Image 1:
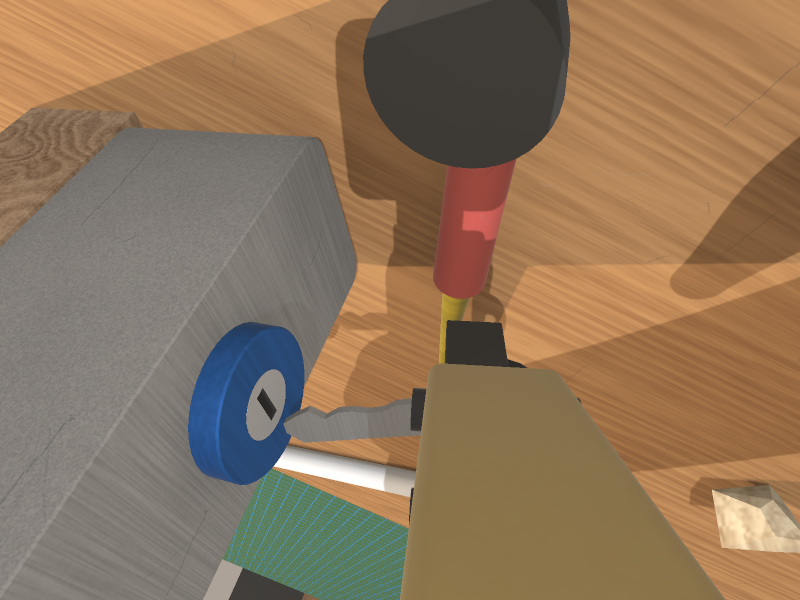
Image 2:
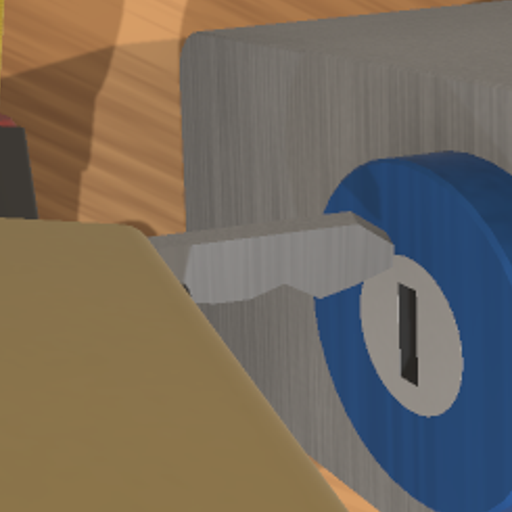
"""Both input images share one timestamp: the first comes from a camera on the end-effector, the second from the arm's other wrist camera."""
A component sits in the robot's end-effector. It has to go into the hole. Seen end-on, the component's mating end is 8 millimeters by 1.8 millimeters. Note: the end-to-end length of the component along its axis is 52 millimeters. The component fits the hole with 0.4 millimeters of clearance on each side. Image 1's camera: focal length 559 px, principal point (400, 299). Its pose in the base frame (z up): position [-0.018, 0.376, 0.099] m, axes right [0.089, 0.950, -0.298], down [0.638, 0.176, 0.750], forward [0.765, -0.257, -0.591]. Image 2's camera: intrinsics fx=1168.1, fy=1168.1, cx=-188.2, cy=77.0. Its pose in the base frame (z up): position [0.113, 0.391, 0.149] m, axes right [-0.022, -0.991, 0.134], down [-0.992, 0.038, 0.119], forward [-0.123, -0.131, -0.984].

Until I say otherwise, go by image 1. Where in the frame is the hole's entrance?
(267, 404)
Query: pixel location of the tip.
(286, 425)
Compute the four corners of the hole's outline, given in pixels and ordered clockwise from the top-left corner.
(262, 387), (276, 410), (271, 421), (256, 398)
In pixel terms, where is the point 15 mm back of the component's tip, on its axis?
(356, 420)
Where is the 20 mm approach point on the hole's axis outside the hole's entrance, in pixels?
(361, 425)
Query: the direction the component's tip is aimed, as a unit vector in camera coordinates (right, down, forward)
[-0.97, 0.11, 0.21]
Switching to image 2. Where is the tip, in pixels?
(389, 249)
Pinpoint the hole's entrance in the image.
(408, 334)
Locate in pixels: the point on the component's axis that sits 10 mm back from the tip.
(270, 264)
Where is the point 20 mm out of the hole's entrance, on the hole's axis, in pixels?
(192, 364)
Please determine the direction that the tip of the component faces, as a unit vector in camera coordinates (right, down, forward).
[0.98, -0.15, -0.14]
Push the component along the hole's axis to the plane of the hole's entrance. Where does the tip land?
(406, 247)
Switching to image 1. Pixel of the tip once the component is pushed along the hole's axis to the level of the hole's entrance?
(279, 423)
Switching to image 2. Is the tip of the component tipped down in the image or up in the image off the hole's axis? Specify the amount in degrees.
1° down
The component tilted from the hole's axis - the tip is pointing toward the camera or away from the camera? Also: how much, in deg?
15° toward
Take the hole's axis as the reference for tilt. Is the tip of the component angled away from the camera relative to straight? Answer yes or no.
no
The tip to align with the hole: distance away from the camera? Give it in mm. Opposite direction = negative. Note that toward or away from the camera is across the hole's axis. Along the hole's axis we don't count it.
+3
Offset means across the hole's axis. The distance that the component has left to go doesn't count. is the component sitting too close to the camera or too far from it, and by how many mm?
too close to the camera, 3 mm
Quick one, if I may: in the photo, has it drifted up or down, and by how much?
Up, 7 mm
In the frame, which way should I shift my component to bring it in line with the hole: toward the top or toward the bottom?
bottom
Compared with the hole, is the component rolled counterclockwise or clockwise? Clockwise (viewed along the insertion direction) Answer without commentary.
Clockwise
